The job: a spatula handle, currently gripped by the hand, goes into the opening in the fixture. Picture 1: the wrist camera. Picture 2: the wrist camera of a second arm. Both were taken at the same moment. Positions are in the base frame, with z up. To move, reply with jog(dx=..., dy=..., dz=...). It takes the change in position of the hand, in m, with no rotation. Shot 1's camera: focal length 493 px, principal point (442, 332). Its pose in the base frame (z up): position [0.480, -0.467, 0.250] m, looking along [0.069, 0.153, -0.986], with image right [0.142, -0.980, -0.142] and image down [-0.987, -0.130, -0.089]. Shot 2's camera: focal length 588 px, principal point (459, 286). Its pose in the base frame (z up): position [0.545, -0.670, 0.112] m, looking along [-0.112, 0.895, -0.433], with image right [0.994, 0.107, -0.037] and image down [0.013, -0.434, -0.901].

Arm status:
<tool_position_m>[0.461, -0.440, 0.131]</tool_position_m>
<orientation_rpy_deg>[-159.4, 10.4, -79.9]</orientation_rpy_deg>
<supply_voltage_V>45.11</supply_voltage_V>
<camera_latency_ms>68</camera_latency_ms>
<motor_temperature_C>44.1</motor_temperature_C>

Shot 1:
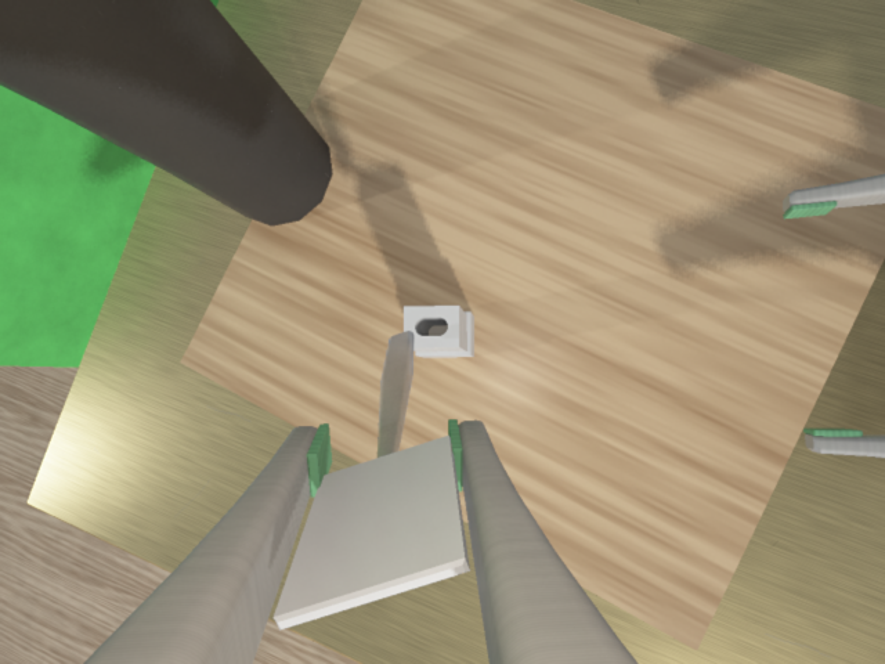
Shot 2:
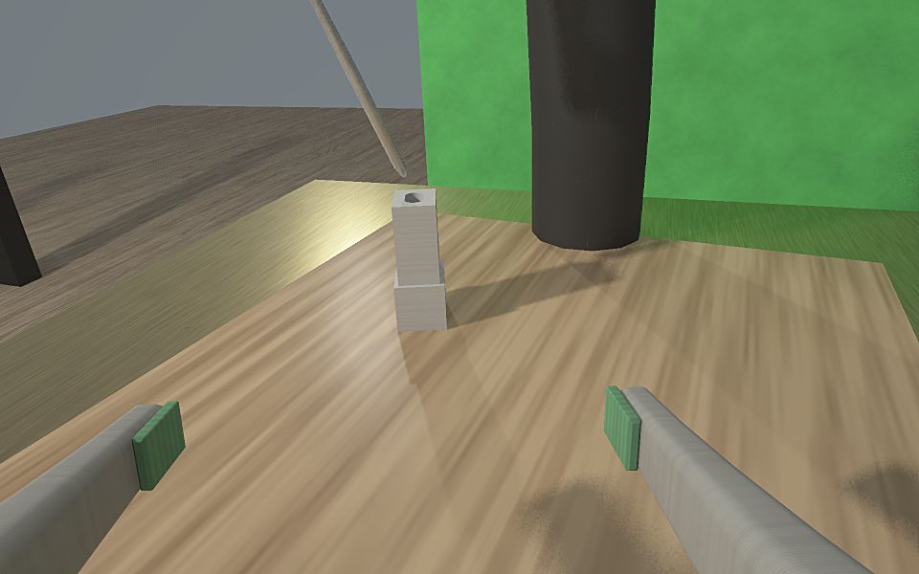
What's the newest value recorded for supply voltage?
45.11 V
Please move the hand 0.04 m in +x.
jog(dx=0.040, dy=0.000, dz=0.000)
